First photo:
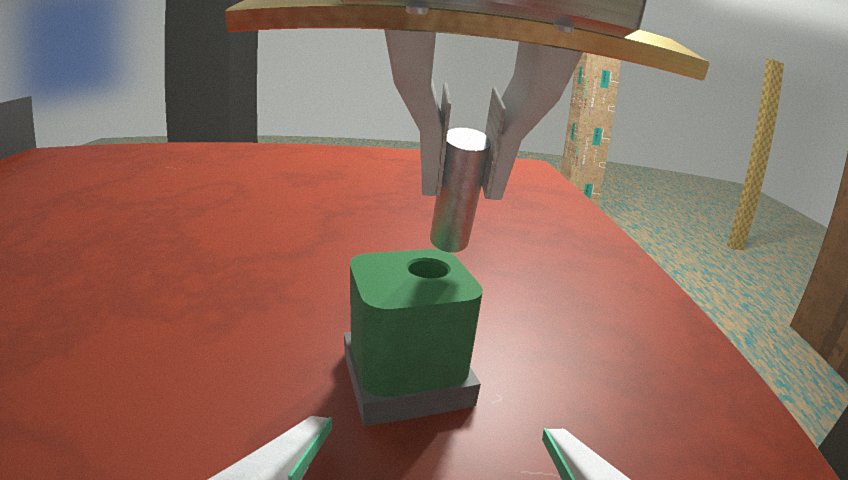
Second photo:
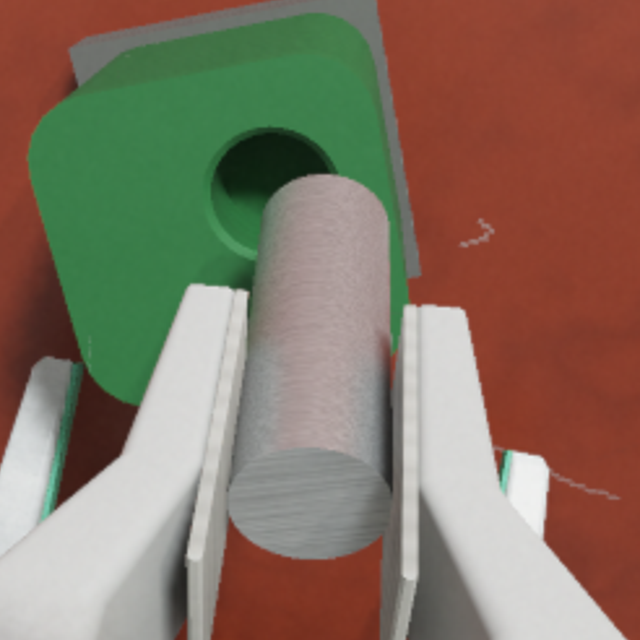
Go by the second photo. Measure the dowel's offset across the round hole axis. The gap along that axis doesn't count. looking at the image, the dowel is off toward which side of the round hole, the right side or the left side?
the right side

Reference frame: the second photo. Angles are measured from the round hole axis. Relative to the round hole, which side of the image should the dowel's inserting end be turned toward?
Right

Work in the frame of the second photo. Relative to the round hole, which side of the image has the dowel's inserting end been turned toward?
Left

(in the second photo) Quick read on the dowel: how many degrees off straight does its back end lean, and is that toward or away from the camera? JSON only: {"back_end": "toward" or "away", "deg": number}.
{"back_end": "away", "deg": 17.8}

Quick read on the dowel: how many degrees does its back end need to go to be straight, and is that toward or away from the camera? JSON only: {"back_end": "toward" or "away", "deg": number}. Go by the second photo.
{"back_end": "toward", "deg": 17.8}

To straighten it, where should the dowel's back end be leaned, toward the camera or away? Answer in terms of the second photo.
It should be leaned toward the camera.
